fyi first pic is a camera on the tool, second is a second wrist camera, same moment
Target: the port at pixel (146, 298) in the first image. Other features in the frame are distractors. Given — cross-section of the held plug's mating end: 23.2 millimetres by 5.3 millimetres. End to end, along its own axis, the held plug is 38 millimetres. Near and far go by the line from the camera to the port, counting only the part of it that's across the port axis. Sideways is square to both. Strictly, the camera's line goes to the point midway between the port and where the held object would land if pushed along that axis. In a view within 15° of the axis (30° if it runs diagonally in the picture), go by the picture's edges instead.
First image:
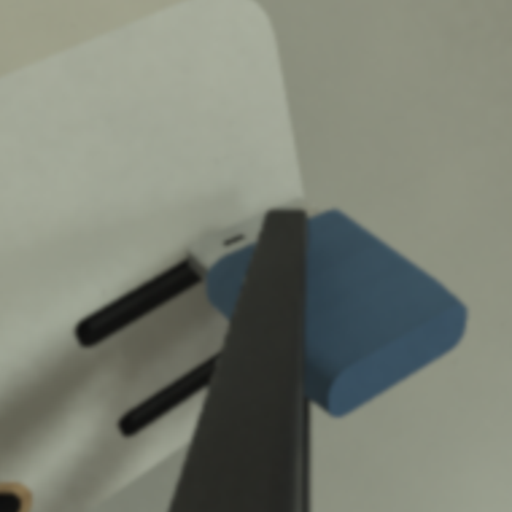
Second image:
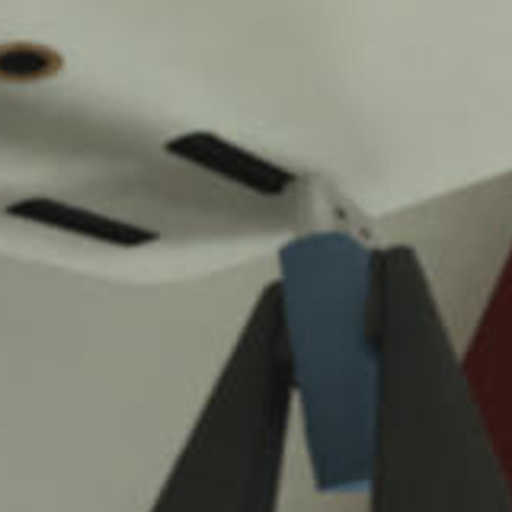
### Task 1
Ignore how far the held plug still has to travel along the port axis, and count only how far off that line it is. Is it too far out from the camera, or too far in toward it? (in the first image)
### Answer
Too far out from the camera, 6.2 mm.
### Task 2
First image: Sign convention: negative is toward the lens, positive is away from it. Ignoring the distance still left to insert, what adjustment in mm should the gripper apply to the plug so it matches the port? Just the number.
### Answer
-6.2
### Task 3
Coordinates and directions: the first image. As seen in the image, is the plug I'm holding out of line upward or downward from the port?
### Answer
upward
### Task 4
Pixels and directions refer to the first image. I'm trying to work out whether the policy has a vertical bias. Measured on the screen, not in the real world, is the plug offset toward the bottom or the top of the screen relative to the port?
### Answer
Top
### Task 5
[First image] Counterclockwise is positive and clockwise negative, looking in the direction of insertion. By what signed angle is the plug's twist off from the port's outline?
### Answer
-8°
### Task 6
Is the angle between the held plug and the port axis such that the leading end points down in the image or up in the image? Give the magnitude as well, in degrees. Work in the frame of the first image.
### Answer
1° up
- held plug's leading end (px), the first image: (248, 230)
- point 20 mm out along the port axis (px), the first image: (213, 368)
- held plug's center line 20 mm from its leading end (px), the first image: (321, 292)
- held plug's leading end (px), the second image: (330, 202)
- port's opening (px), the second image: (239, 166)
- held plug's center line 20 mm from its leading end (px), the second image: (354, 344)
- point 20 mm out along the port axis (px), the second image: (266, 328)
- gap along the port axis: 0.3 mm
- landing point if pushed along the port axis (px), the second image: (330, 200)
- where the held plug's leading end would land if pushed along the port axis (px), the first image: (247, 230)
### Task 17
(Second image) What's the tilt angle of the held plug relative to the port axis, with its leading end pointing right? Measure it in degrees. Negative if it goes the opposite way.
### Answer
1
